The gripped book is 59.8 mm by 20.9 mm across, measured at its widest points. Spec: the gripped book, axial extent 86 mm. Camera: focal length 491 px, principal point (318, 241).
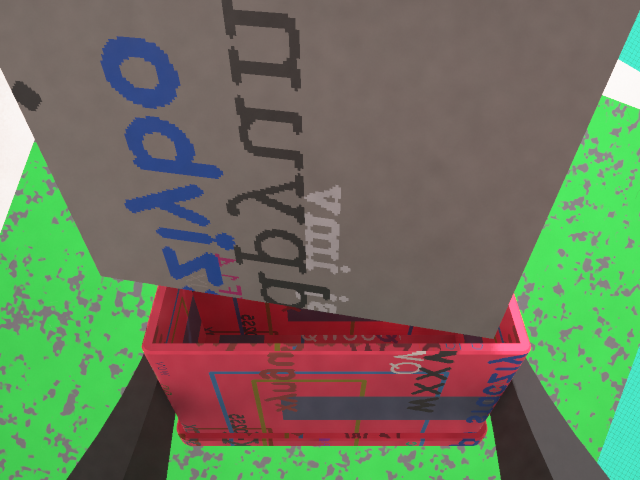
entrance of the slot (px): (334, 290)
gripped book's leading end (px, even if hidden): (301, 257)
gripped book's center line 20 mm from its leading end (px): (297, 156)
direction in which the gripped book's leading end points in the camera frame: [0.00, 0.70, 0.71]
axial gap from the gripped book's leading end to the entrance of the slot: 9.4 mm
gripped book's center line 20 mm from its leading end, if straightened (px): (297, 160)
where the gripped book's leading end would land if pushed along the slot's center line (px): (302, 291)
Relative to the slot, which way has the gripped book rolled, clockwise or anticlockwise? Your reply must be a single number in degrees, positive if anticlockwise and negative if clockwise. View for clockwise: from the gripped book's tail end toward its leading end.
-11.3
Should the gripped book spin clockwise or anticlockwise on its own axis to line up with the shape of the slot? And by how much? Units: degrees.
anticlockwise, 11.3 deg
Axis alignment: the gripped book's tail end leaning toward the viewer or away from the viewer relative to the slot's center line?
away
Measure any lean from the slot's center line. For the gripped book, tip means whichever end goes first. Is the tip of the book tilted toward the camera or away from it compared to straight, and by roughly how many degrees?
Toward the camera, 2.8°
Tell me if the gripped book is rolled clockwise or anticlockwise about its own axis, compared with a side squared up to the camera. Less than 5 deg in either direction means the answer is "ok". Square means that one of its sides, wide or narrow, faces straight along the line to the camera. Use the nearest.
clockwise
